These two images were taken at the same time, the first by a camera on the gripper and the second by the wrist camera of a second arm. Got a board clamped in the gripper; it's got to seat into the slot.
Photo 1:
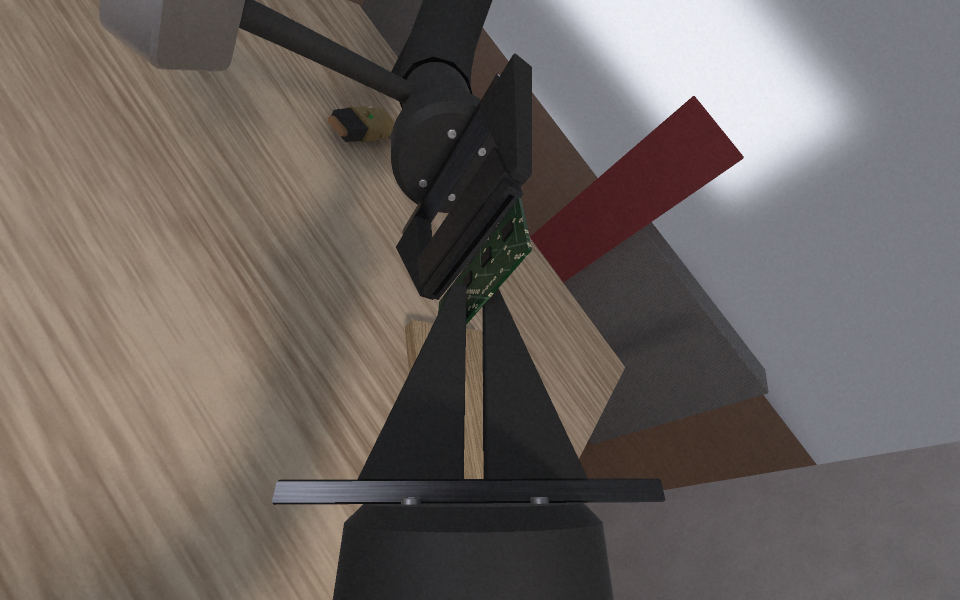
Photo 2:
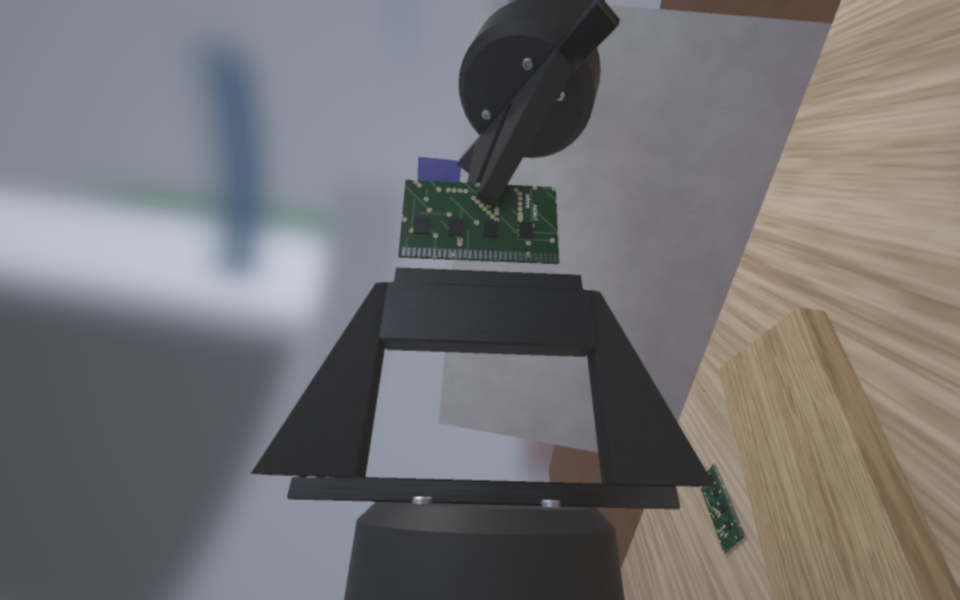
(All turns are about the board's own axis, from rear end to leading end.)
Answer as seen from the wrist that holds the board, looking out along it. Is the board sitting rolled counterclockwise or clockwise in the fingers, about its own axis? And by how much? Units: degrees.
29° clockwise
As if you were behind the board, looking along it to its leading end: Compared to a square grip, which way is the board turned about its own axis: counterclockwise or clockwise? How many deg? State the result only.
29° clockwise
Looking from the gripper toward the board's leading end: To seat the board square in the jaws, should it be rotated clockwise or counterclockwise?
Counterclockwise
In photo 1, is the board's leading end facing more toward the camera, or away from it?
Away
